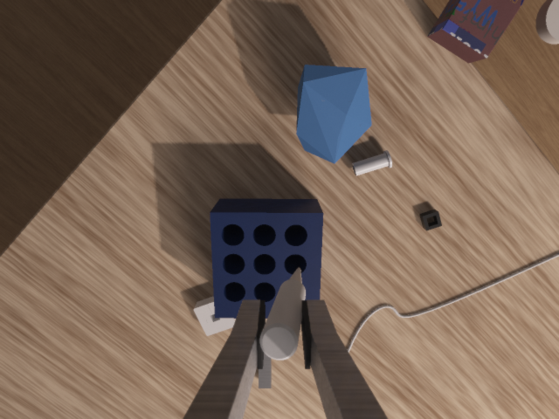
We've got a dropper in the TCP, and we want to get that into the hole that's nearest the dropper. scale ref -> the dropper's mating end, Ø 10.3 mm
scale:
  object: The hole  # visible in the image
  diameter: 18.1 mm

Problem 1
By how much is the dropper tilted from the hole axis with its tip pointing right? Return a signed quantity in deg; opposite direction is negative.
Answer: 5
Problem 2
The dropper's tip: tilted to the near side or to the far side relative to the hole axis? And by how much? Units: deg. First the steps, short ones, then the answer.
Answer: Tip at x=298, y=269
50 mm back along its center line: x=291, y=294
If it were straight, that would be at x=304, y=312
The difference has a component of 18.0 px to the near side
At about 1.85 px/mm, that's 18.0 / 1.85 = 9.7 mm
Its rear end leans asin(9.7 / 50) = 11° that way, so its tip points to the far side
So: far side, 11°
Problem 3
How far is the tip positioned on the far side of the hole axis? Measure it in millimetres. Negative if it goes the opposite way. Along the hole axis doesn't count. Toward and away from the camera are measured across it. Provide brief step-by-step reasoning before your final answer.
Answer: Tip at x=298, y=269, hole at x=295, y=235
Gap along the axis ≈ 61.9 mm
Pushed straight in, it lands at x=295, y=236
Its miss has a component of 0.7 px to the far side
Scale that way ≈ 1.2 px/mm
Offset = 0.7 / 1.2 = 0.6 mm
So: 0.6
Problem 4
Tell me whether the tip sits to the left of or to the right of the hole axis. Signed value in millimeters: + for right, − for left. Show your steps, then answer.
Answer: Tip at x=298, y=269, hole at x=295, y=235
Gap along the axis ≈ 61.9 mm
Pushed straight in, it lands at x=295, y=236
Its miss has a component of 1.0 px left
Scale that way ≈ 1.27 px/mm
Offset = 1.0 / 1.27 = 0.8 mm
So: -0.8
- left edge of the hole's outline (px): x=284, y=236
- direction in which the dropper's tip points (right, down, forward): [0.12, -0.08, 0.99]
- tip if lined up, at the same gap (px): x=300, y=268
